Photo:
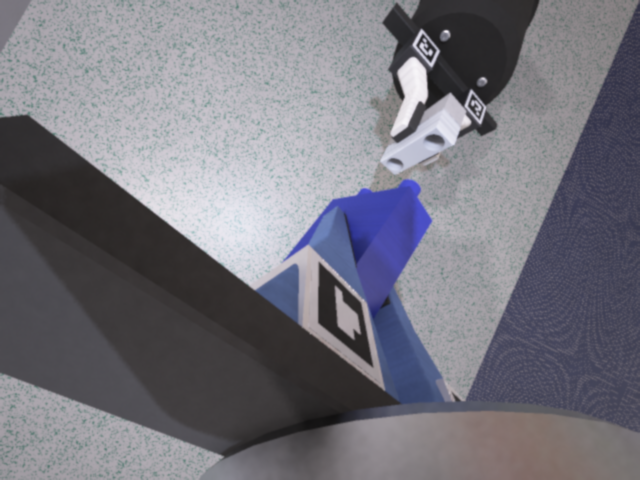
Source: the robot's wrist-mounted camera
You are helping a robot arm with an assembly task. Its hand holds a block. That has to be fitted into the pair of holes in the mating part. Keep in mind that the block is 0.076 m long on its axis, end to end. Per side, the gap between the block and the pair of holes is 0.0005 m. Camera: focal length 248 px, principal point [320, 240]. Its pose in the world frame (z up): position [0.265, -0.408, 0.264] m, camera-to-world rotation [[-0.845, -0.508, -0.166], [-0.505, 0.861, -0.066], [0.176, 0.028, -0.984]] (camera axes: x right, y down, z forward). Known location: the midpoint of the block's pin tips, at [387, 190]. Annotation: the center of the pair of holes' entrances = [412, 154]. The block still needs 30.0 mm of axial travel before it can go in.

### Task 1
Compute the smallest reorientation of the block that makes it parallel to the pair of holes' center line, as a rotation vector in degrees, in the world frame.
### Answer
[3, -3, 9]

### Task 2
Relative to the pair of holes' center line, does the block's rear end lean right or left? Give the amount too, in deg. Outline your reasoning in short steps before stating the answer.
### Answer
Leading end at [387, 190]
20 mm back along its center line: [364, 223]
If it were straight, that would be at [371, 227]
The difference has a component of 8.1 px left
At about 2.43 px/mm, that's 8.1 / 2.43 = 3.3 mm
Its rear end leans asin(3.3 / 20) = 9° that way, so its leading end points right
Final answer: 9° left

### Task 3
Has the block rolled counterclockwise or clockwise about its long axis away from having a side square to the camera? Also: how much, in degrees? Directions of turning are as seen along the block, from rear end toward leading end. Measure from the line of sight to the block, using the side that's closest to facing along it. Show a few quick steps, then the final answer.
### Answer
Across its leading end, its midline runs from [382, 183] to [392, 197]
Square to the camera, that would run from [380, 185] to [395, 195]
So it's rolled about 32° clockwise
Final answer: 32° clockwise

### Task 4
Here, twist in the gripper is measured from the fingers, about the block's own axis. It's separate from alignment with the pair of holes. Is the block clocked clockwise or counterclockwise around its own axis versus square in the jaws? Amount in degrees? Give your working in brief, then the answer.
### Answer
Across its leading end, its midline runs from [382, 183] to [392, 197]
Square in the fingers, that would run from [382, 183] to [392, 197]
So it's rolled about 0°
Final answer: 0°

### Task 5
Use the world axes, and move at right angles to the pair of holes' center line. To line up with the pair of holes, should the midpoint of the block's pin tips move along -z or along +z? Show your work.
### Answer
Move right ≈ 3.9 mm, along [-0.93, -0.10, 0.35]
Move to the far side ≈ 6.3 mm, along [-0.37, 0.26, -0.89]
z: 3.9 × 0.35 + 6.3 × -0.89 = -4.2 mm
Final answer: -z

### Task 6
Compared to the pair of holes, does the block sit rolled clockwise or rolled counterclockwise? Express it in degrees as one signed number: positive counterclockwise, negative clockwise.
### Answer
-10

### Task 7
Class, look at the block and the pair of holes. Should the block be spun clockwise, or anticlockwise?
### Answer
anticlockwise

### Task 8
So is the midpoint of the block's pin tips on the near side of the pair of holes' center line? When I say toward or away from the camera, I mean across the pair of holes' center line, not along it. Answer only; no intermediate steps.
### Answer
Yes

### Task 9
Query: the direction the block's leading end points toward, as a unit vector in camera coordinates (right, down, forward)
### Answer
[0.58, -0.75, 0.31]

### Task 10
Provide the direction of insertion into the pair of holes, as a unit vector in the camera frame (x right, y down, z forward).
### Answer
[0.44, -0.83, 0.34]

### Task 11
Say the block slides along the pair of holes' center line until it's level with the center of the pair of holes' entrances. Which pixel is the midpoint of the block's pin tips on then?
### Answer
[409, 142]
